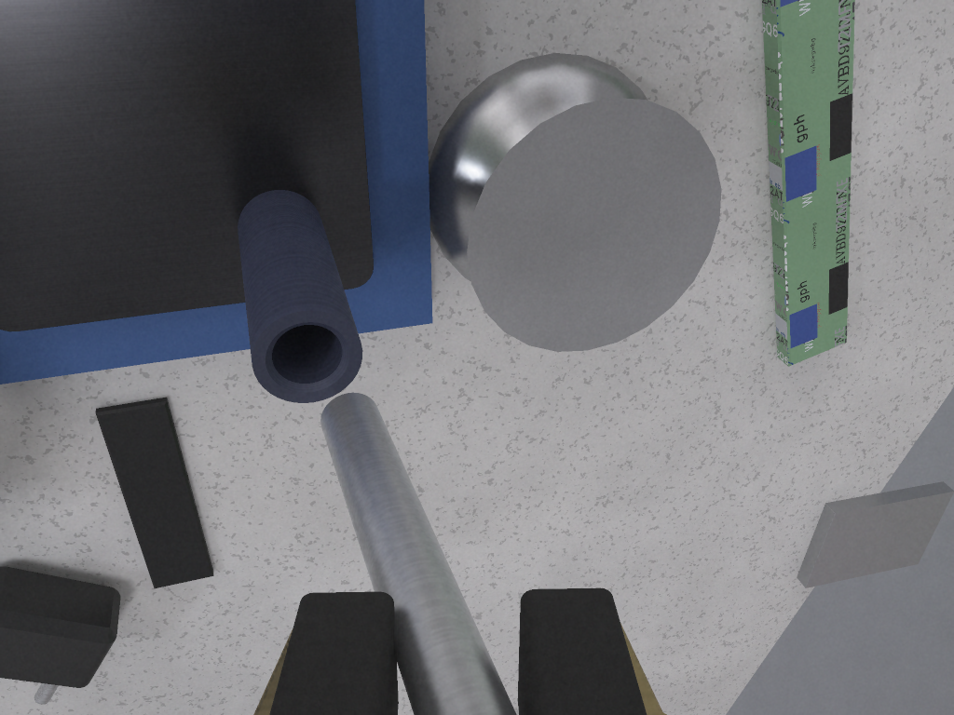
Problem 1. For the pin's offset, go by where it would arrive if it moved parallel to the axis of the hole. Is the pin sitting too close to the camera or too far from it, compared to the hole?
Too far

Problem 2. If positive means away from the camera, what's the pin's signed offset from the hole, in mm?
+6.1 mm

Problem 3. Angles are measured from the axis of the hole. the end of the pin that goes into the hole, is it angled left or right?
left

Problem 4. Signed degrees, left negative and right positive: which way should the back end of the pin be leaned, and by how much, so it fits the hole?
-3.3°

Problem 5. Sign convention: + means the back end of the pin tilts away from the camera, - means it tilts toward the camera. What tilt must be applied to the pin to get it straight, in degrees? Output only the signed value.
+4.8

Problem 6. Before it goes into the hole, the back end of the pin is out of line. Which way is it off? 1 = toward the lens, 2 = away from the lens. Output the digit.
1

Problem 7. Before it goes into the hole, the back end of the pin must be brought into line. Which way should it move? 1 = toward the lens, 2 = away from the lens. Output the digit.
2

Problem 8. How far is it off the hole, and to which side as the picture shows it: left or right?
4.1 mm to the right
